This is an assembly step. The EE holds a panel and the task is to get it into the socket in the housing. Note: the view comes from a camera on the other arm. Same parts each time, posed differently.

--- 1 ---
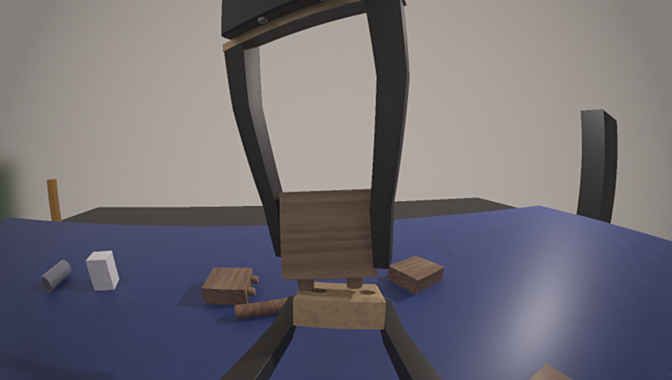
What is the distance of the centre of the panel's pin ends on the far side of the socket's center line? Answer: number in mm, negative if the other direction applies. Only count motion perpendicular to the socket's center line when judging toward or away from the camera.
0.1
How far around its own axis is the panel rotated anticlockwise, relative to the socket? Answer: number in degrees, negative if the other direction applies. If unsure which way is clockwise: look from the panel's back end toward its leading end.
3
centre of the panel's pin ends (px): (330, 288)
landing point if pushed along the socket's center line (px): (330, 291)

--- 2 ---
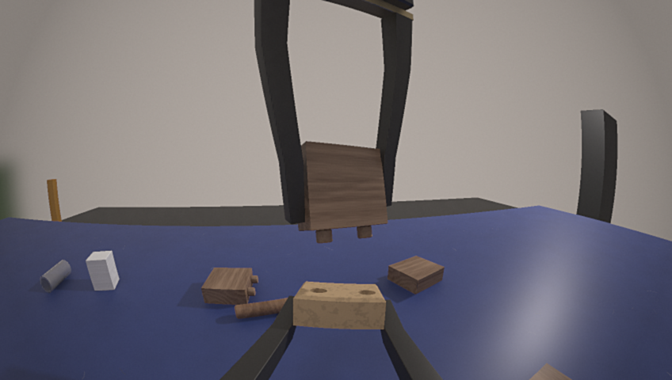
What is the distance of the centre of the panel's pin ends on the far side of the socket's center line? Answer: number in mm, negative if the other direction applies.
6.1
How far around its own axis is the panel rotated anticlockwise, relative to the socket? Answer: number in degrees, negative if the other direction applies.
31
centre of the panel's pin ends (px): (345, 240)
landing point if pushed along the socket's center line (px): (343, 288)

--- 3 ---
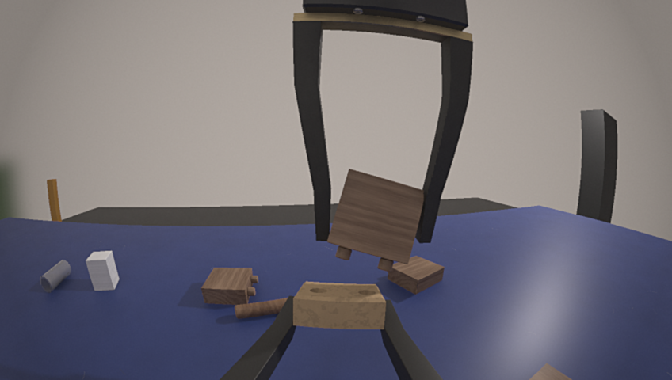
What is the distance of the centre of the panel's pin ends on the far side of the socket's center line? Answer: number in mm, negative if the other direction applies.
15.7
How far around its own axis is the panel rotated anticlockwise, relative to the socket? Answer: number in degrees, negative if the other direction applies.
0
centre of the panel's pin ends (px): (363, 264)
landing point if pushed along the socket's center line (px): (362, 285)

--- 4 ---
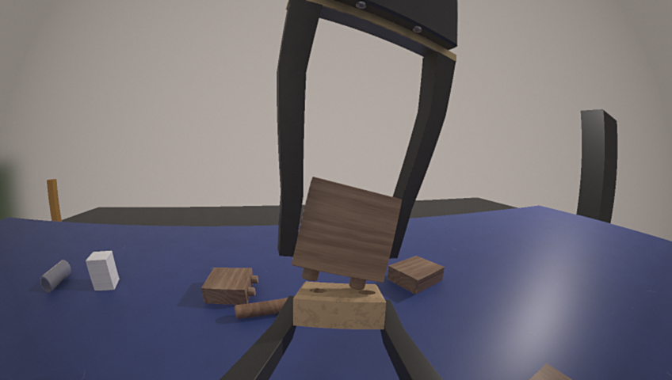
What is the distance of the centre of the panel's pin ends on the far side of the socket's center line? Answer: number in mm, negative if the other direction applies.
0.1
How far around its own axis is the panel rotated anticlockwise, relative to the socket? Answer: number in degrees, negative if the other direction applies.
10
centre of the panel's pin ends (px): (333, 283)
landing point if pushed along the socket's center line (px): (332, 291)

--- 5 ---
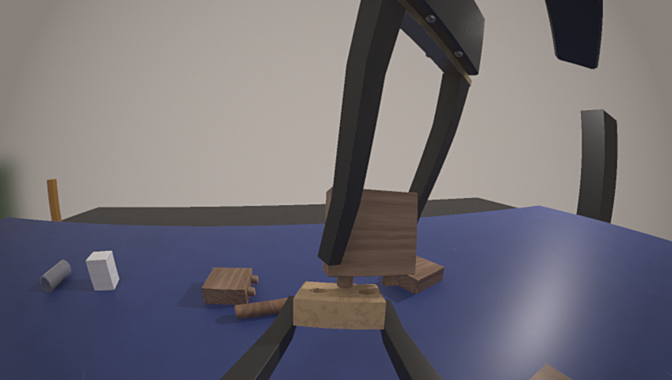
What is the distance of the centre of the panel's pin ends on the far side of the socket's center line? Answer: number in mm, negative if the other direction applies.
3.6
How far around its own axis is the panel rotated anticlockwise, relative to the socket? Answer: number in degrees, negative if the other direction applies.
13
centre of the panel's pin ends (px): (368, 285)
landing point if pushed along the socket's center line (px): (367, 291)

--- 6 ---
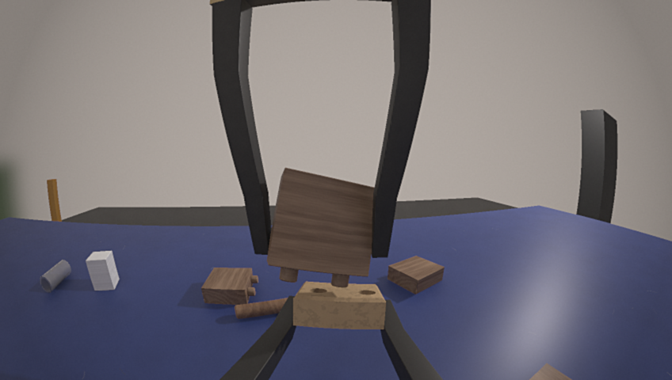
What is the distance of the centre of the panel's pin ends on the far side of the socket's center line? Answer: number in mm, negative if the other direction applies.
-11.0
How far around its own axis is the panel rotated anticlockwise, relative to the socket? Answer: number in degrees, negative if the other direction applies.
19
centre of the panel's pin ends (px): (314, 283)
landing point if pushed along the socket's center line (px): (313, 296)

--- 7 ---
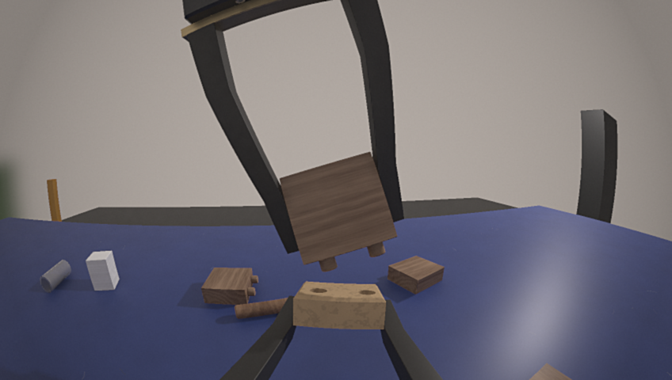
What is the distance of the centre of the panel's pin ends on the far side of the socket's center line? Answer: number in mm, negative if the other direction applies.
-2.5
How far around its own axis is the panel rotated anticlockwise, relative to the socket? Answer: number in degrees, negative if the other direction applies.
1
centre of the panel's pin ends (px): (354, 262)
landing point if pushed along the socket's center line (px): (352, 293)

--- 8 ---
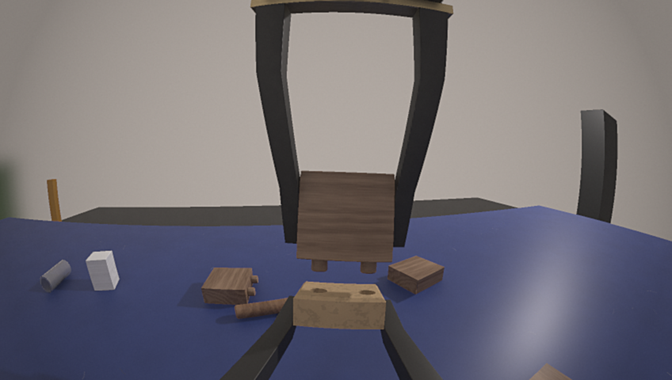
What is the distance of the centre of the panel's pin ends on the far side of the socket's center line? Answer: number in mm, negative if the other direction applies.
0.0
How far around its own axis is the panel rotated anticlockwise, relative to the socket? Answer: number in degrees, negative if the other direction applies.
0
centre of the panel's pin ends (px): (343, 271)
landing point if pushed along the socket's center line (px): (342, 291)
